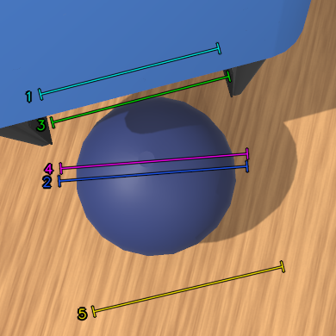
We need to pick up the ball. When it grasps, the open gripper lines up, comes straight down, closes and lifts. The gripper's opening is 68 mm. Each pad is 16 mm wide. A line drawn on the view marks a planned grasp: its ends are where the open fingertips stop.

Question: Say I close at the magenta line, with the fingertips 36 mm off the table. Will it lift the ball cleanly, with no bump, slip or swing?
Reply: Yes
